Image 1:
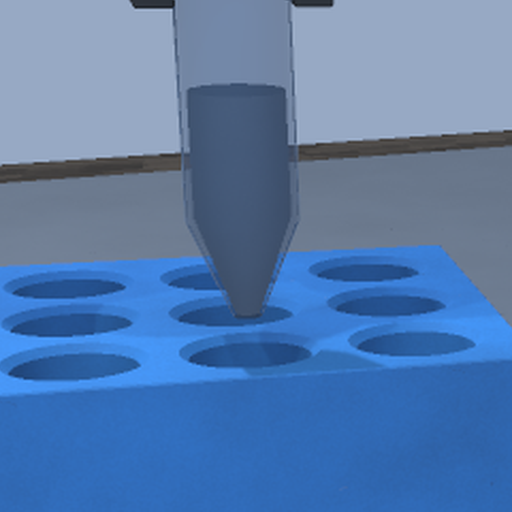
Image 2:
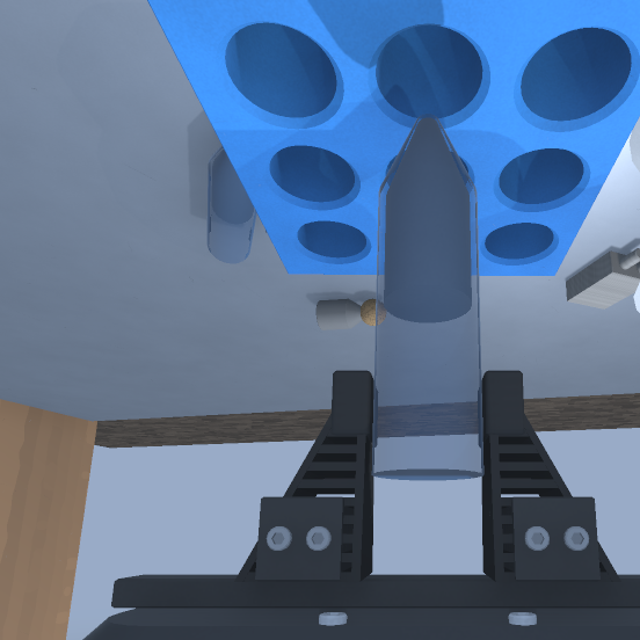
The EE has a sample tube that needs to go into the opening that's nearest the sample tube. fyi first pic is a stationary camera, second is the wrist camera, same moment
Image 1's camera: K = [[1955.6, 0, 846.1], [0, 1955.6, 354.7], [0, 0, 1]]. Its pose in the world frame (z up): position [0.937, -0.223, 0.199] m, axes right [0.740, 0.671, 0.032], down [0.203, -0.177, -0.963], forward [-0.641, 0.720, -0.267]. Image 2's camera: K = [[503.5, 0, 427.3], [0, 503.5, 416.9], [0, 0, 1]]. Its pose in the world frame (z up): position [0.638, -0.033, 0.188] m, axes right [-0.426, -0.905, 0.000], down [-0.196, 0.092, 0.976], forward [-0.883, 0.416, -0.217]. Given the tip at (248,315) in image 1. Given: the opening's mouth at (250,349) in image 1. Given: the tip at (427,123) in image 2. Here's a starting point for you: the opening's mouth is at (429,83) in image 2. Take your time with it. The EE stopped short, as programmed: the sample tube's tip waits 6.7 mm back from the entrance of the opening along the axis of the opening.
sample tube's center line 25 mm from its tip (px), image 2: (427,204)
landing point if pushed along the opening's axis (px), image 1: (249,343)
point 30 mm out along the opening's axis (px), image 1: (244,224)
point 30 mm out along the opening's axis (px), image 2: (429,183)
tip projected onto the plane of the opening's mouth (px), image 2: (427,102)

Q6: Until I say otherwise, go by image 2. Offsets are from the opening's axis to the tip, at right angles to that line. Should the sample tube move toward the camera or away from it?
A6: toward

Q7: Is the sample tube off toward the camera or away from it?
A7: away
